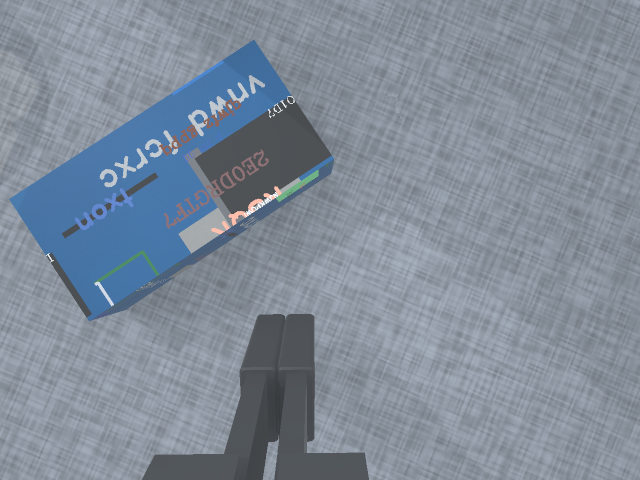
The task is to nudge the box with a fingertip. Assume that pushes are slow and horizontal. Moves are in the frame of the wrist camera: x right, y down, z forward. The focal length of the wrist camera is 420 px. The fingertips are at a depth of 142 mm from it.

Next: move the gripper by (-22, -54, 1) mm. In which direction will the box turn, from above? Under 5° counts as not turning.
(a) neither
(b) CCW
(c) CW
b

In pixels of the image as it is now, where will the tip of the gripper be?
(220, 184)

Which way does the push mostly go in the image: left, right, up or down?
up

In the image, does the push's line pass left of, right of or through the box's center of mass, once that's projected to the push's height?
Right of it

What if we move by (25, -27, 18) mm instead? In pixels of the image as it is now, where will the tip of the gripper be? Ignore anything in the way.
(356, 261)

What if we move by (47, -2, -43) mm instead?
(470, 383)

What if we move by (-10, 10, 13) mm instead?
(262, 363)
